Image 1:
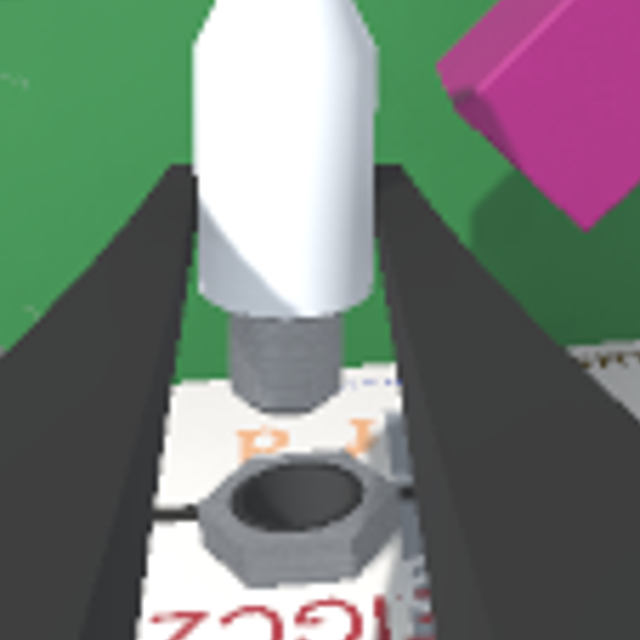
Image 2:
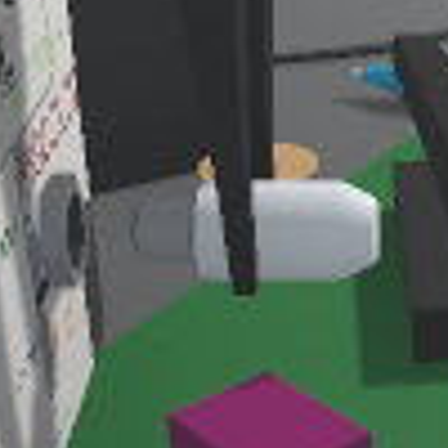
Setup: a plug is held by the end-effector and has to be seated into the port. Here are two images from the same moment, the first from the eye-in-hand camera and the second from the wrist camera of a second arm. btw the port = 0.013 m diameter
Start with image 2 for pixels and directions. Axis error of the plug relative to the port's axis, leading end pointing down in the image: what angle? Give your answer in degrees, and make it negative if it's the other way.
-2

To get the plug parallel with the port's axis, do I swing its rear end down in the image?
No

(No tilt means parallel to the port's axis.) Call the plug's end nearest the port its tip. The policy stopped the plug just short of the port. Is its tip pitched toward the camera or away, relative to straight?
Its tip is pitched away from the camera.

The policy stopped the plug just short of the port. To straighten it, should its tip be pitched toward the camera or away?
Its tip should be pitched toward the camera.

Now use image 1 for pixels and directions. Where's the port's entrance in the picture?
(296, 495)

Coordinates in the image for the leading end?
(285, 398)

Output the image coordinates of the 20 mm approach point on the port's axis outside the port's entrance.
(279, 337)

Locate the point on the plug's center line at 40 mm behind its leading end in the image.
(285, 55)

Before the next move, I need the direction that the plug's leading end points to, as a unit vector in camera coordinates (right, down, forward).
[0.00, 0.96, 0.28]

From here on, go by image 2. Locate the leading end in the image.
(136, 229)

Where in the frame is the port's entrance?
(75, 230)

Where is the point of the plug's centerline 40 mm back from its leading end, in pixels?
(336, 230)

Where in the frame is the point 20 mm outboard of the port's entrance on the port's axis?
(174, 228)

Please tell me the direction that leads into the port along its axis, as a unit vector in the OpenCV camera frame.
[-0.99, 0.05, 0.11]

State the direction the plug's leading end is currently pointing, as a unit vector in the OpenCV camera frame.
[-0.98, 0.03, 0.20]

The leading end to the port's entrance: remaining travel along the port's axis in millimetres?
12.4 mm

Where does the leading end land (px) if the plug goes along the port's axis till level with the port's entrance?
(75, 230)

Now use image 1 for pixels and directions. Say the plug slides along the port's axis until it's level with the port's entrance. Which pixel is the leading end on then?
(296, 495)

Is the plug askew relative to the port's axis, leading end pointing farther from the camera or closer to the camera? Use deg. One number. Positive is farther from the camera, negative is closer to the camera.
1

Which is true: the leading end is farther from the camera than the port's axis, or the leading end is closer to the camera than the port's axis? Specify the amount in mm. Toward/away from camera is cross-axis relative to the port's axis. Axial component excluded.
Farther, 0.1 mm
